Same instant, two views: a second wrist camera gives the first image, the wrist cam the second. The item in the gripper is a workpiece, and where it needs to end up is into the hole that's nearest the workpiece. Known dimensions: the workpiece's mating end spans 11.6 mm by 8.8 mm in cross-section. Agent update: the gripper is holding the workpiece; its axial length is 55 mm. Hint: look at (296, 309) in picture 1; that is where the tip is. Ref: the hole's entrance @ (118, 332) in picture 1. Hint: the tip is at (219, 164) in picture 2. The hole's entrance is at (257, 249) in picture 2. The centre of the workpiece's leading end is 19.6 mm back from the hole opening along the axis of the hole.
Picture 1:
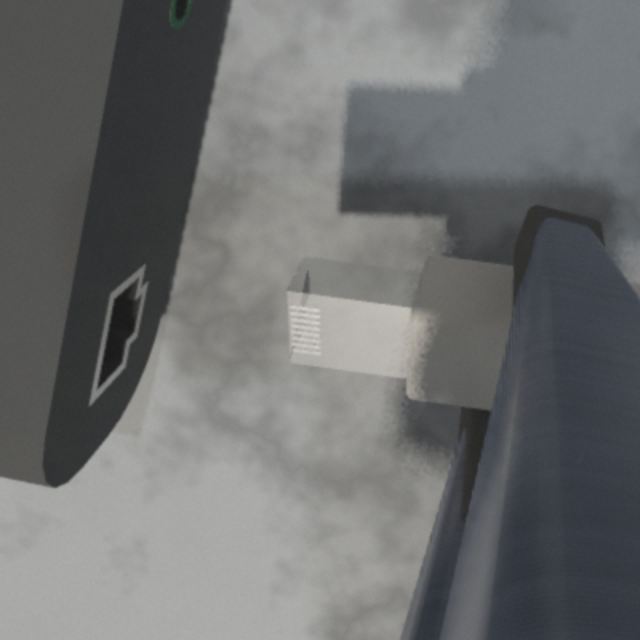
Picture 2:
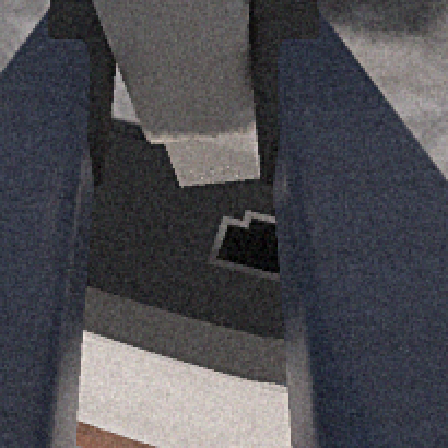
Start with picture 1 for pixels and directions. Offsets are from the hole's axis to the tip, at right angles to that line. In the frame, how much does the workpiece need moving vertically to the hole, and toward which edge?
7.4 mm, toward the bottom edge
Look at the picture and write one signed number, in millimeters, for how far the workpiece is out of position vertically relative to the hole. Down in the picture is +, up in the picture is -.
-7.4 mm
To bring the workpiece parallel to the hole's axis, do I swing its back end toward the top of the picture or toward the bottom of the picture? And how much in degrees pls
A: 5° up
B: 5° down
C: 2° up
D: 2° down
B
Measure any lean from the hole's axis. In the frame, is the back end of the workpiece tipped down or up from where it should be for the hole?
up
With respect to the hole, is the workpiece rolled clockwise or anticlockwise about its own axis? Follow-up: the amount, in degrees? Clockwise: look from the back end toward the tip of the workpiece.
19° anticlockwise
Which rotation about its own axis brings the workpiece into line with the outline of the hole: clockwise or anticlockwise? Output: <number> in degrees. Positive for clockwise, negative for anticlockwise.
+19
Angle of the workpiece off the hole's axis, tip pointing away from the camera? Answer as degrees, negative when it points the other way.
+9
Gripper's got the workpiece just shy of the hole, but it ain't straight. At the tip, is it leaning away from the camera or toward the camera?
Away
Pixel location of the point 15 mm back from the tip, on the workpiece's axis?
(416, 325)
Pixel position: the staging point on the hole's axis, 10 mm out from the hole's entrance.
(201, 351)
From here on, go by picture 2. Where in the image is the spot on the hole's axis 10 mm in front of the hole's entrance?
(261, 219)
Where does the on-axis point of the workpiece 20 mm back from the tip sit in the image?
(196, 83)
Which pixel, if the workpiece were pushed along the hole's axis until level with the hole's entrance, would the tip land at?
(217, 229)
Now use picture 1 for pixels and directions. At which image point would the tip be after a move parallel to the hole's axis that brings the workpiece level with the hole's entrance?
(135, 270)
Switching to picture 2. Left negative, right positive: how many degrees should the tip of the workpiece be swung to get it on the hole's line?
-10°
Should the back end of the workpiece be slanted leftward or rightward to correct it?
It should be slanted rightward.
